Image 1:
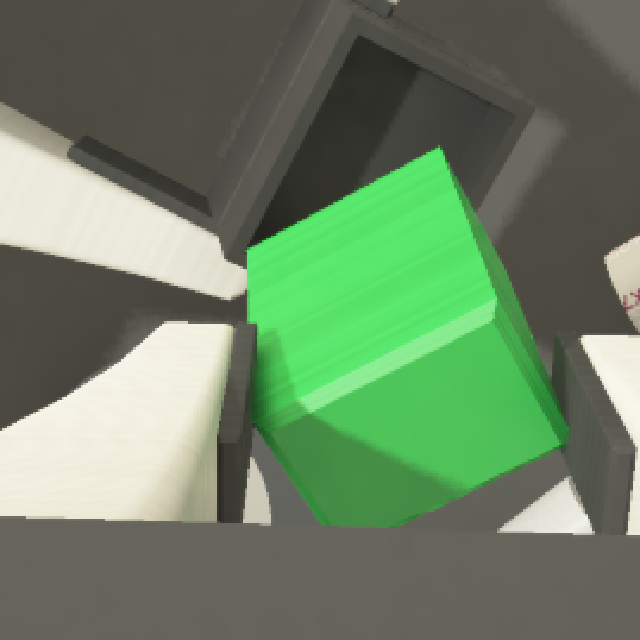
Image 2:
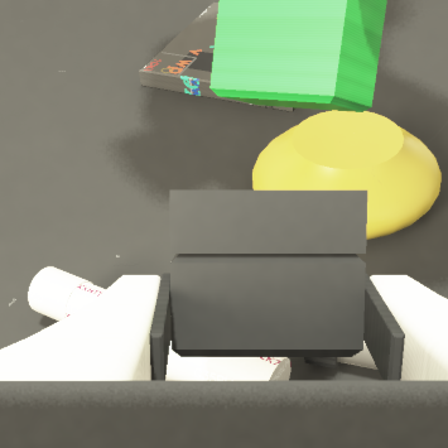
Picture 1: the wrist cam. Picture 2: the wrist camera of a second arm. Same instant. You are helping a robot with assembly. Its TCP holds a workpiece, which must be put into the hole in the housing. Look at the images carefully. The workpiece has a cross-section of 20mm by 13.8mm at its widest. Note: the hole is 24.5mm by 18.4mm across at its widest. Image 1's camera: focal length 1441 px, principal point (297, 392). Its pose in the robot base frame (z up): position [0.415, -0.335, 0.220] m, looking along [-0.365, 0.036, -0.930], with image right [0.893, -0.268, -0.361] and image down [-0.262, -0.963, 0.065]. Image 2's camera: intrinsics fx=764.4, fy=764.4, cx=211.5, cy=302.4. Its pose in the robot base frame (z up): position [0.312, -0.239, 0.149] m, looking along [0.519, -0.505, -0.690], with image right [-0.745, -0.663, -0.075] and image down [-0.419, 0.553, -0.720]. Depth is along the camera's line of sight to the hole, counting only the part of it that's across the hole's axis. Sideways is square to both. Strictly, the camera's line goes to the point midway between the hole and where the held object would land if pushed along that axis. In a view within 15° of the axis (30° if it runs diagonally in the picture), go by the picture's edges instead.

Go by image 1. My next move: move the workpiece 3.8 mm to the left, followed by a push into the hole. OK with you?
No. That move goes the wrong way. Swing the workpiece's rear end 7 degrees to the right, pivoting on its tip. Turn it 33 degrees anticlockwise, as seen from its rear end. Shift the workpiece 3.8 mm to the right. Then push it straight in.

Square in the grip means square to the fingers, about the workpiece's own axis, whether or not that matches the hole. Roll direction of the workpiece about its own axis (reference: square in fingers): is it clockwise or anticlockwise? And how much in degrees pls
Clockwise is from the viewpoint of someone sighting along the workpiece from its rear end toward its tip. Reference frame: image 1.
Anticlockwise, 31 degrees
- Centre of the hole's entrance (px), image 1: (379, 184)
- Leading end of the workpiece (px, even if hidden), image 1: (375, 255)
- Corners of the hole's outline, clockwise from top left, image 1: (358, 34), (516, 115), (398, 322), (243, 253)
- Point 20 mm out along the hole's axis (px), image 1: (421, 250)
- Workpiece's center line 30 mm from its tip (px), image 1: (411, 416)
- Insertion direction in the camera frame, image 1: [-0.14, -0.42, 0.90]
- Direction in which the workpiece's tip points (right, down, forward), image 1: [-0.04, -0.49, 0.87]
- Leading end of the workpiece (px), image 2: (290, 104)
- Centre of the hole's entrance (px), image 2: (263, 190)
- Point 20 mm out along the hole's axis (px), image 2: (264, 54)
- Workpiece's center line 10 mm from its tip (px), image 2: (299, 34)
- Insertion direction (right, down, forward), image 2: [0.00, 0.99, 0.14]
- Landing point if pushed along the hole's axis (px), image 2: (289, 190)
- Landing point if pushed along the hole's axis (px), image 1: (352, 213)

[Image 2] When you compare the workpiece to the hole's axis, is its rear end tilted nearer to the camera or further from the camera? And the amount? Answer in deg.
Nearer, 2 degrees

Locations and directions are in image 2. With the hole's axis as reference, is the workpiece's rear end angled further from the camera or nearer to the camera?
Nearer
